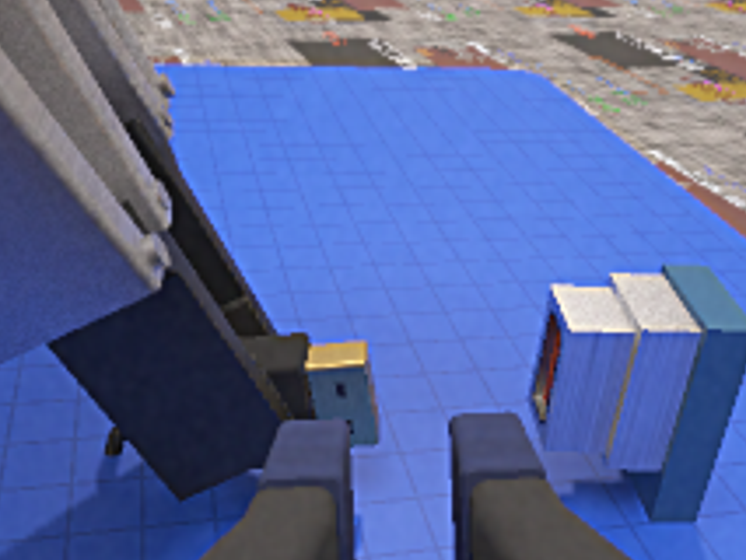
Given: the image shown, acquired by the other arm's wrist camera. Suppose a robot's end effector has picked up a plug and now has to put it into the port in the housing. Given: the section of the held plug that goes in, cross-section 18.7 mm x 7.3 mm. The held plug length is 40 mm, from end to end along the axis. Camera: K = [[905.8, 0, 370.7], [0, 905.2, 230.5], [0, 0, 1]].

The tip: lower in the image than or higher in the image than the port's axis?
Lower
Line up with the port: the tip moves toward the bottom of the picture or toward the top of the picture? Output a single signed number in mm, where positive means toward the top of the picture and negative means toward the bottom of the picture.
5.5
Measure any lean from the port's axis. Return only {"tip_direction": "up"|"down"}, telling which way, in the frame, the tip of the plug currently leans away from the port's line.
{"tip_direction": "up"}
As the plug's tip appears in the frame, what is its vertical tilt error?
Tip tilted up
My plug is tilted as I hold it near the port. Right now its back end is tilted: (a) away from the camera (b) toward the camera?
a
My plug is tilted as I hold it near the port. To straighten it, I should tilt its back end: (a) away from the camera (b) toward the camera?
b
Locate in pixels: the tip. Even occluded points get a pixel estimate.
(372, 392)
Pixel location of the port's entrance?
(547, 367)
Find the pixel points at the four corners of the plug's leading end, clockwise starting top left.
(366, 337), (380, 420), (379, 447), (364, 362)
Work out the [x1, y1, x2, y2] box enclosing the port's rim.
[533, 311, 562, 423]
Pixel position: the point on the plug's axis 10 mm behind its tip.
(317, 397)
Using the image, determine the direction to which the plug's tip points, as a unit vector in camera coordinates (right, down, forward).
[0.99, -0.11, -0.09]
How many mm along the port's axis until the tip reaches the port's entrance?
31.5 mm
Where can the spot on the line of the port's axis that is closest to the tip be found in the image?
(374, 361)
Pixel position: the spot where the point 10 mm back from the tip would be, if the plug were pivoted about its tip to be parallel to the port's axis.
(316, 390)
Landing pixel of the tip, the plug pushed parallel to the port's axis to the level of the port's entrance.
(546, 398)
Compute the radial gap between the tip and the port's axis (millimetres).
5.5
